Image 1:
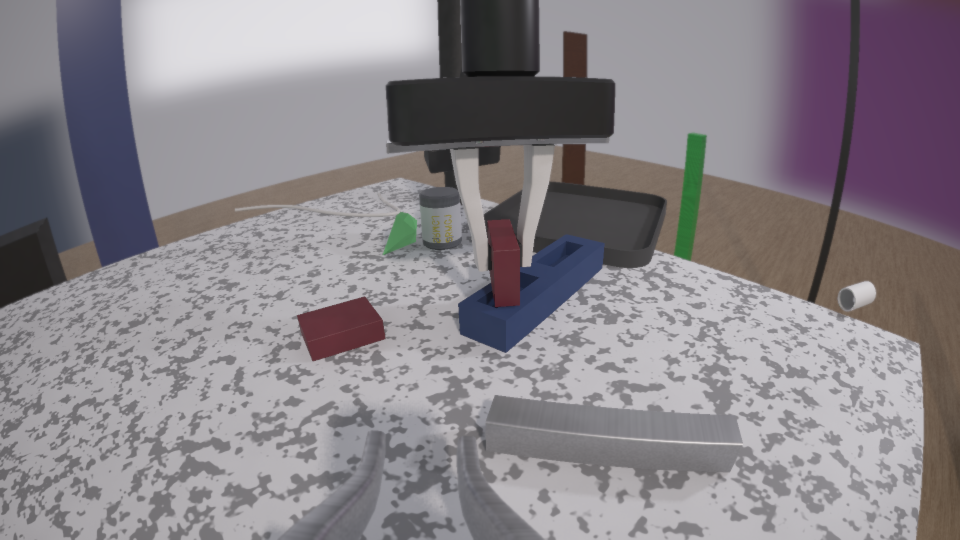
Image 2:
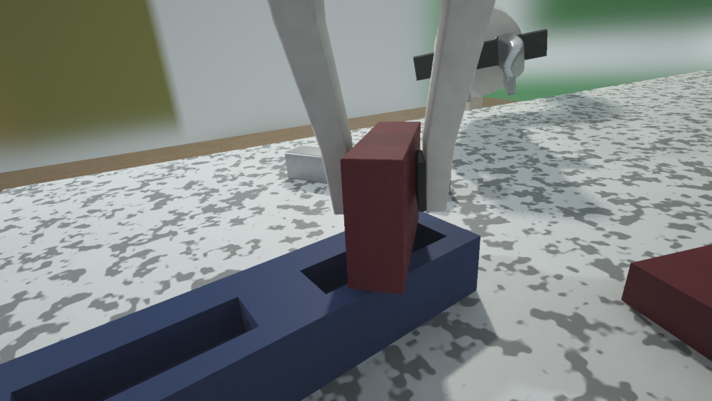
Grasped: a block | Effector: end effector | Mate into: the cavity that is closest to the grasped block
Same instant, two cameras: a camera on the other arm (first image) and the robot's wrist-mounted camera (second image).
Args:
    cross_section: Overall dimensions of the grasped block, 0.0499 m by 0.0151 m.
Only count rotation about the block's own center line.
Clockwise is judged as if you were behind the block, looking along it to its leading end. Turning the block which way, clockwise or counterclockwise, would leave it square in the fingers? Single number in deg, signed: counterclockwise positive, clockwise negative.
8
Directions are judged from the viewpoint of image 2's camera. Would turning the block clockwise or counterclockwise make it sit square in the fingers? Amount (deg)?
Counterclockwise, 8°
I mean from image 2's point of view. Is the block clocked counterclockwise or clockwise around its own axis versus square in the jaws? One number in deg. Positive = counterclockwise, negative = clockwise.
-8
